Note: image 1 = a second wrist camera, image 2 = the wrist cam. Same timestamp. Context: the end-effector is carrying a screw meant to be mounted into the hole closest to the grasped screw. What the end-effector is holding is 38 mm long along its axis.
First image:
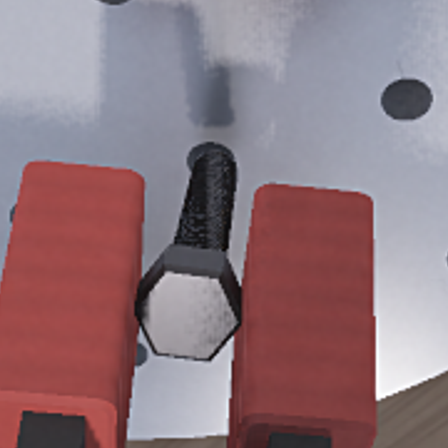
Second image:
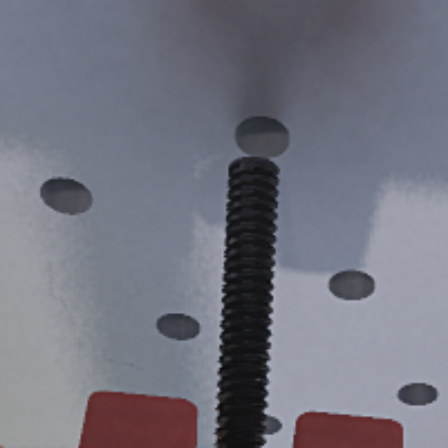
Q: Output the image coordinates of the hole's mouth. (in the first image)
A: (211, 162)
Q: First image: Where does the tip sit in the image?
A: (215, 172)
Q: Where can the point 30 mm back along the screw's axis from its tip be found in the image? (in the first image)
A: (194, 276)
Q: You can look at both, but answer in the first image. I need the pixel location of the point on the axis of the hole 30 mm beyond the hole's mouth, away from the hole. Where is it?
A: (190, 364)
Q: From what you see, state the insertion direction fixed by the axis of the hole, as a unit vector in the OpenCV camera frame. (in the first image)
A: [0.03, -0.70, 0.71]
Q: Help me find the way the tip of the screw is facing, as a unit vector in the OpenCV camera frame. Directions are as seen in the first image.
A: [0.01, -0.40, 0.92]
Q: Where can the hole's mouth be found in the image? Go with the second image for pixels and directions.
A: (262, 137)
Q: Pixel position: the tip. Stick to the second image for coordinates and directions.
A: (254, 166)
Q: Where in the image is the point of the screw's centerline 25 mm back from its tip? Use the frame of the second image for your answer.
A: (240, 429)
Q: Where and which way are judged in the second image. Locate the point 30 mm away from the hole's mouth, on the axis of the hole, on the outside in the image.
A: (241, 407)
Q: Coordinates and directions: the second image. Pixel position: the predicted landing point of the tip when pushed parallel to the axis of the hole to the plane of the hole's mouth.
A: (256, 144)
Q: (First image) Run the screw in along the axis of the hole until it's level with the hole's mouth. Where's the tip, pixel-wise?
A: (216, 156)
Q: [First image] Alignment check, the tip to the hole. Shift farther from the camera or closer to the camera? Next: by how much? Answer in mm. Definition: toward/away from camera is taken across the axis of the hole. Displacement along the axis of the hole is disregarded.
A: Farther, 1 mm
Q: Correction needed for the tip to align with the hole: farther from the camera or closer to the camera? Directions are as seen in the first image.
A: Farther
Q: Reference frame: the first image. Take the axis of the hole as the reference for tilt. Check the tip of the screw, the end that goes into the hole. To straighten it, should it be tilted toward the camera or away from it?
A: Toward the camera
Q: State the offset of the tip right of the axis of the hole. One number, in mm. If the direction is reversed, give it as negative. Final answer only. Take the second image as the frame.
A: -1
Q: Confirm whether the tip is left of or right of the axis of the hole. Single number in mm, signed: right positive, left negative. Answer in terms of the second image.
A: -1
